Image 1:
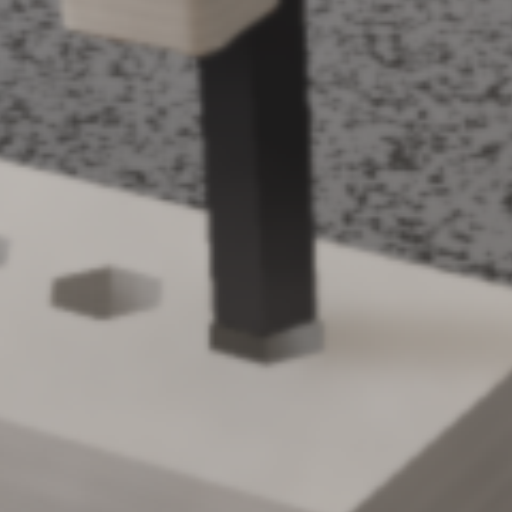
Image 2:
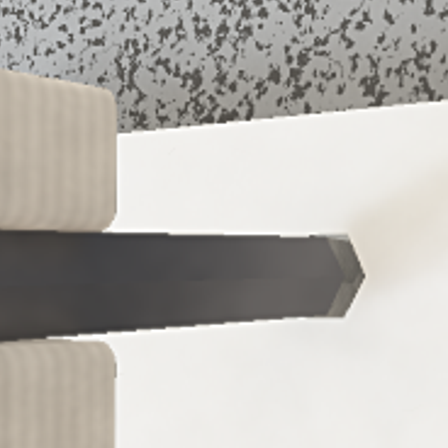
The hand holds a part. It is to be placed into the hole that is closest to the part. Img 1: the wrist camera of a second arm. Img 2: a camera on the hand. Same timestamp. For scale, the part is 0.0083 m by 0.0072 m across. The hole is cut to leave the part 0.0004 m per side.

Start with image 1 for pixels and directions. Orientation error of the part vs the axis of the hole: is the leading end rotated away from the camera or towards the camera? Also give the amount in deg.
away, 5 degrees
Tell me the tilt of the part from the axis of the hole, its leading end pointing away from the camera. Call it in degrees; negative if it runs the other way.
5
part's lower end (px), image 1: [265, 311]
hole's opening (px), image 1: [266, 335]
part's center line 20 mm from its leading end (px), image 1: [252, 48]
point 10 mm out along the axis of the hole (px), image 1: [267, 203]
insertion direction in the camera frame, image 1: [0.00, 0.90, 0.44]
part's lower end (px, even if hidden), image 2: [312, 275]
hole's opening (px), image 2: [326, 276]
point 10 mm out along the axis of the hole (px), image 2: [249, 267]
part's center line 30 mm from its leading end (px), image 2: [13, 284]
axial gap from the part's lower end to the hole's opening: 1.9 mm
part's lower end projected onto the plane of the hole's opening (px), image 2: [326, 277]
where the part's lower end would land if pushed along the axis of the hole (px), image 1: [265, 336]
